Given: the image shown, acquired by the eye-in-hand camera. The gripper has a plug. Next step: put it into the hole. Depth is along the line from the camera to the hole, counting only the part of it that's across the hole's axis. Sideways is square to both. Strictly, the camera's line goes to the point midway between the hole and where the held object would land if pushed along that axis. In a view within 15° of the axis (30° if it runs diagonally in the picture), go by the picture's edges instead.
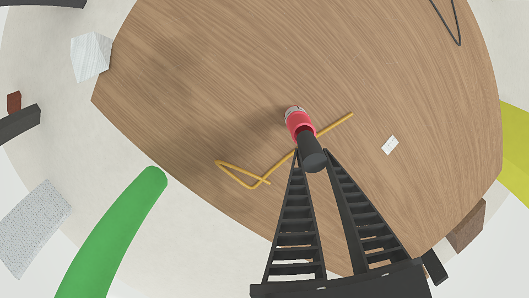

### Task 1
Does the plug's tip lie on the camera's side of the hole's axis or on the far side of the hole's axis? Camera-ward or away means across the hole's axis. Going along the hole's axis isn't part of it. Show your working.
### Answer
Tip at (305,137), hole at (304,134)
Gap along the axis ≈ 16.7 mm
Pushed straight in, it lands at (302,132)
Its miss has a component of 3.1 px towards the camera
Scale that way ≈ 0.86 px/mm
Offset = 3.1 / 0.86 = 3.6 mm
Answer: Camera's side

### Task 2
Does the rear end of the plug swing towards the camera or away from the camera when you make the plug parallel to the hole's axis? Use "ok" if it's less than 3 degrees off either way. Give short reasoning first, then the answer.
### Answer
Tip at (305,137)
30 mm back along its center line: (312,157)
If it were straight, that would be at (311,150)
The difference has a component of 7.0 px away from the camera
At about 1.02 px/mm, that's 7.0 / 1.02 = 6.9 mm
Its rear end leans asin(6.9 / 30) = 13° that way, so its tip points towards the camera
Answer: Towards

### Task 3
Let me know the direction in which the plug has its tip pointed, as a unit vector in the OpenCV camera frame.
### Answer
[-0.05, -0.61, 0.79]

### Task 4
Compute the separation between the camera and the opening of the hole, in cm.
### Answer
20.9 cm
